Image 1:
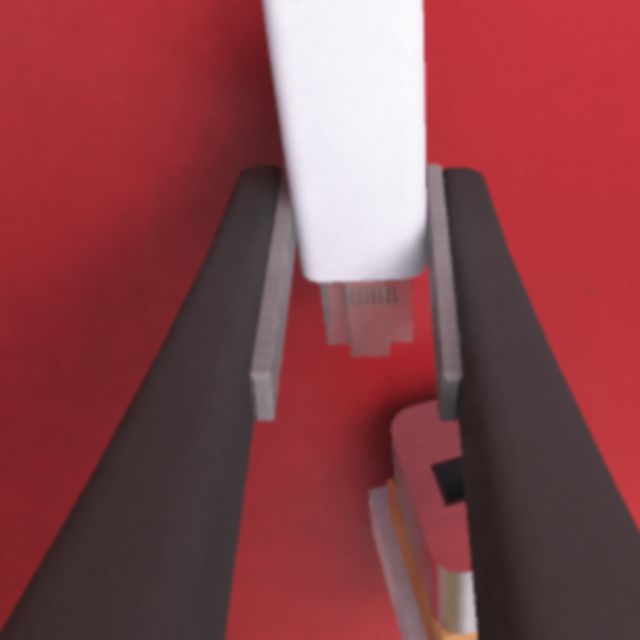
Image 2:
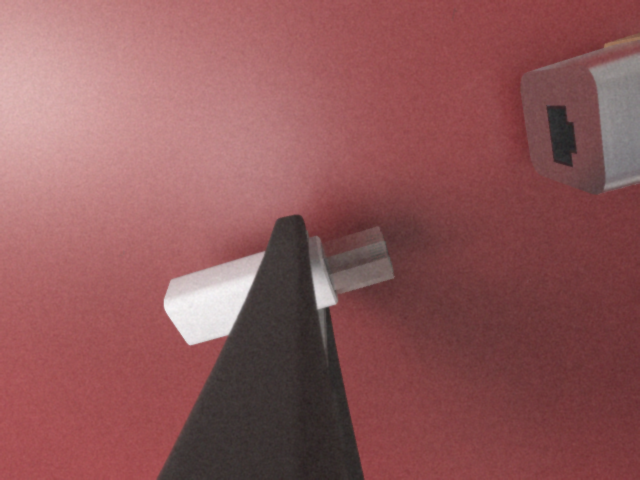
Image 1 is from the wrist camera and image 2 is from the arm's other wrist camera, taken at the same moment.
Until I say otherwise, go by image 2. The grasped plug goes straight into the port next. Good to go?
Not yet. Turn the grasped plug 15.0° counterclockwise, as seen from its back end. Shift the grasped plug 15.0 mm up in the image and 4.8 mm closer to the camera. Then push it straight in.
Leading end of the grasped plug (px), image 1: (370, 325)
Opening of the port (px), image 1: (474, 475)
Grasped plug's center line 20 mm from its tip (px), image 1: (362, 219)
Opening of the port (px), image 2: (559, 135)
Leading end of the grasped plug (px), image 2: (387, 251)
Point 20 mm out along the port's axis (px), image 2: (469, 162)
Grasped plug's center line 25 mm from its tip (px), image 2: (290, 280)
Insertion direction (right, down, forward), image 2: [0.96, -0.27, -0.12]
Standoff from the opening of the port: 43.1 mm
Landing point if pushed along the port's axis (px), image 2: (567, 202)
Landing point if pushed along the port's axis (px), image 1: (385, 500)

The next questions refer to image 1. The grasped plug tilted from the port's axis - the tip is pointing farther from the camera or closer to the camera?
Farther

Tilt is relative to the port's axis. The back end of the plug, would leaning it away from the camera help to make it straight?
Yes
